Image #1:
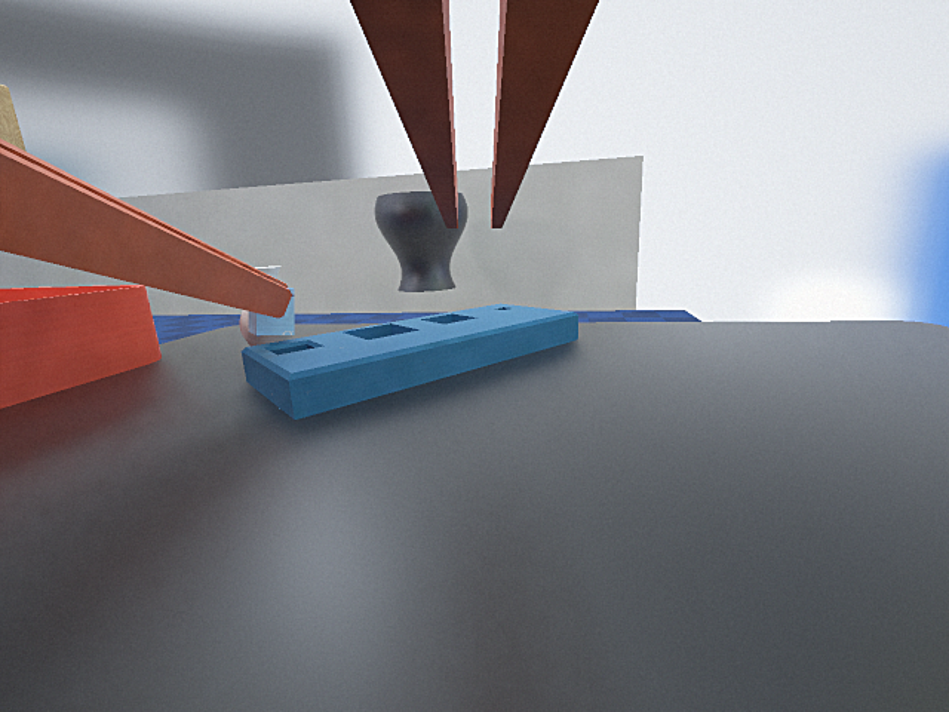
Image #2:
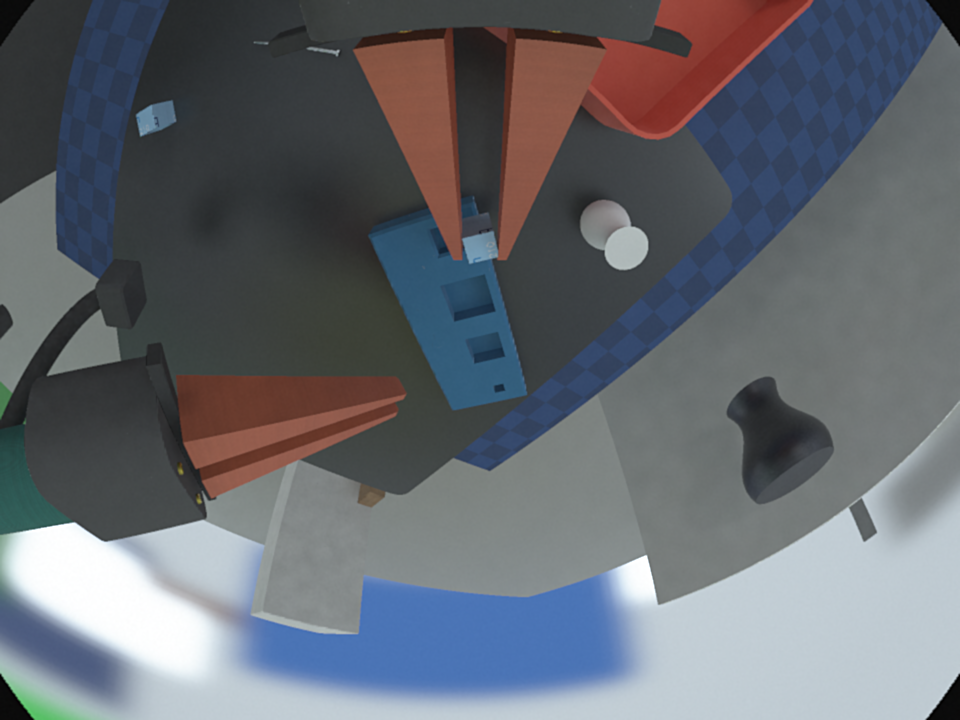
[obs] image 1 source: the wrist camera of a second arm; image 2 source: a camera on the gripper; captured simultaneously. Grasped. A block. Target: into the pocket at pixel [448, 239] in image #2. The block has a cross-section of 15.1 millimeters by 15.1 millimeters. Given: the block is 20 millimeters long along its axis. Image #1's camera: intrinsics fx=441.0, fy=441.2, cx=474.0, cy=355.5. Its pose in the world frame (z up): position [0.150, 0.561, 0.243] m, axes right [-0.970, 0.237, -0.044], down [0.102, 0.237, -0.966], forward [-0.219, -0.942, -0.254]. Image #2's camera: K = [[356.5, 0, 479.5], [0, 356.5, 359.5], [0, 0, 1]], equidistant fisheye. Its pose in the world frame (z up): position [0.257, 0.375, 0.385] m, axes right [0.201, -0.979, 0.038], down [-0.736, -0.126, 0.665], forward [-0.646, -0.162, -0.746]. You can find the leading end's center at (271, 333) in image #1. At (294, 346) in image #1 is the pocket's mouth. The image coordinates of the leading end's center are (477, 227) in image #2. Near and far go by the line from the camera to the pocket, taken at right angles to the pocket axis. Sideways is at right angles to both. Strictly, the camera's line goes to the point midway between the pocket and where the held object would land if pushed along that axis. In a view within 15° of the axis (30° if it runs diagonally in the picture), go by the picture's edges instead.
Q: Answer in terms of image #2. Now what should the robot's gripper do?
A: Tilt the block's back end 4° to the left and 8° nearer to the camera, pivoting on its leading end. Twist it 2° anticlockwise, as seen from its back end. Shift the block 15 mm to the left and 8 mm further from the camera. Then slide it straight in.
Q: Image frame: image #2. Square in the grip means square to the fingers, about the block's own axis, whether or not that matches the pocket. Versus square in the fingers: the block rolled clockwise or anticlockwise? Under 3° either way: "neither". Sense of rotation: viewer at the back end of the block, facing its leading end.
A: anticlockwise
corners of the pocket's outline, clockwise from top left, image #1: (268, 347), (306, 340), (320, 346), (280, 353)
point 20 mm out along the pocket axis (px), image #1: (286, 298)
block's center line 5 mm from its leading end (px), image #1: (271, 322)
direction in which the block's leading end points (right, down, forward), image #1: [-0.06, 0.99, 0.14]
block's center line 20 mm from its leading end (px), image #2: (481, 247)
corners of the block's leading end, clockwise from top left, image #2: (459, 219), (488, 212), (494, 236), (466, 242)
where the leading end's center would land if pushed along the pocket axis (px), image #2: (476, 225)
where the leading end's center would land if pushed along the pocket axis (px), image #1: (272, 342)
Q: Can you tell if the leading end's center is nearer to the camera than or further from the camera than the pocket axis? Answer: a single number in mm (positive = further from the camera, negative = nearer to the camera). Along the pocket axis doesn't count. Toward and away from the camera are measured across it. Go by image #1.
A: 15
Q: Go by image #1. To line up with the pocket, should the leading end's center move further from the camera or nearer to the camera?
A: nearer
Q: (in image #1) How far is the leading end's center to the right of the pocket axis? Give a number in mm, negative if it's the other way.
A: -8
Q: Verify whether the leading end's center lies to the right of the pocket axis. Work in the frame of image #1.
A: no
